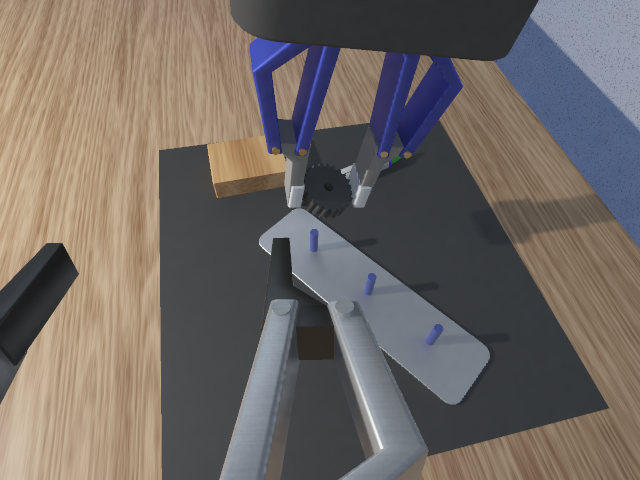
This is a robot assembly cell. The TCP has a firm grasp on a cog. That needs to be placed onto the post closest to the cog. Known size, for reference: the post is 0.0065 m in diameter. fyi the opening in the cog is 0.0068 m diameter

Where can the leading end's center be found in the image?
x=322, y=194
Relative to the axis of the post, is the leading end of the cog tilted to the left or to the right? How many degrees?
Left, 21°
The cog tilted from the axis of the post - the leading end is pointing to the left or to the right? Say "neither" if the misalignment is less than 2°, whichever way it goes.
Left
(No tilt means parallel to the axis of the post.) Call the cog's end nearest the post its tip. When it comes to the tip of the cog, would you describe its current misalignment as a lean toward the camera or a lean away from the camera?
Away
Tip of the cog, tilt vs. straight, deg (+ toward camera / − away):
-9°
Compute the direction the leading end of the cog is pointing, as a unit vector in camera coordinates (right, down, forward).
[-0.38, 0.39, 0.84]
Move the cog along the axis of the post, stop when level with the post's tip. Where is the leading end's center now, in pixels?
x=320, y=230
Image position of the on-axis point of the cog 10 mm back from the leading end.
x=327, y=187
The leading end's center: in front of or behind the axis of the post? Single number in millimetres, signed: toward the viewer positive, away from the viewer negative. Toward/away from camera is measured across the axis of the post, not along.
-2.1
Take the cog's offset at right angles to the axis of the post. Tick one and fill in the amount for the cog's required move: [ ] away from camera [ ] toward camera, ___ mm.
Toward camera, 2.1 mm
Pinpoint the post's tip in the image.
x=314, y=232
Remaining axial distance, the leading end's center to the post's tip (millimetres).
42.2 mm
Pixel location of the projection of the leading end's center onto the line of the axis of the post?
x=315, y=196
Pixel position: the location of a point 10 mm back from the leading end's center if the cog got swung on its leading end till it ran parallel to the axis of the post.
x=322, y=185
